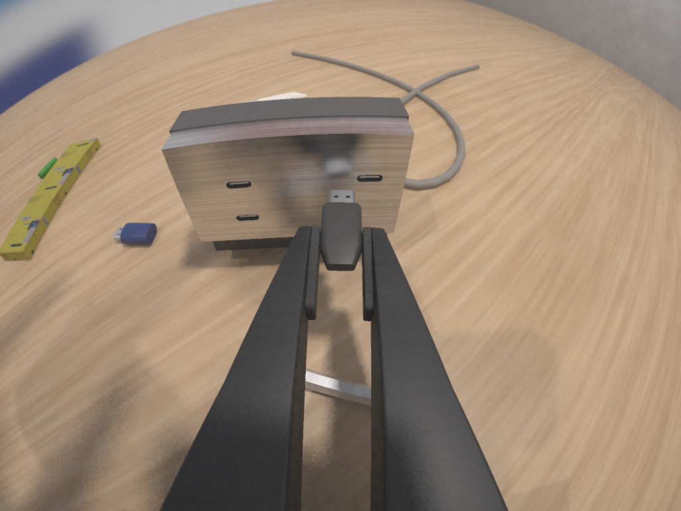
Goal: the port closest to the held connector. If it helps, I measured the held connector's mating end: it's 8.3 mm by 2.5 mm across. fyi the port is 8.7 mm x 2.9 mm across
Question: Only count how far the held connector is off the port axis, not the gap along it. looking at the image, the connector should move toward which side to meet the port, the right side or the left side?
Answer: the right side

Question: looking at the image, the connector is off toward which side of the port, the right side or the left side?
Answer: the left side

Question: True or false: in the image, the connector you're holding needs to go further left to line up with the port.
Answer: False

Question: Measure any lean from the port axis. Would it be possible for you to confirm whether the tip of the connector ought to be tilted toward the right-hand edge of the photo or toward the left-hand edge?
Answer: It ought to be tilted toward the left-hand edge.

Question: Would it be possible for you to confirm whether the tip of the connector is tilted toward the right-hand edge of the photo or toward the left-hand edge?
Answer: It is tilted toward the right-hand edge.
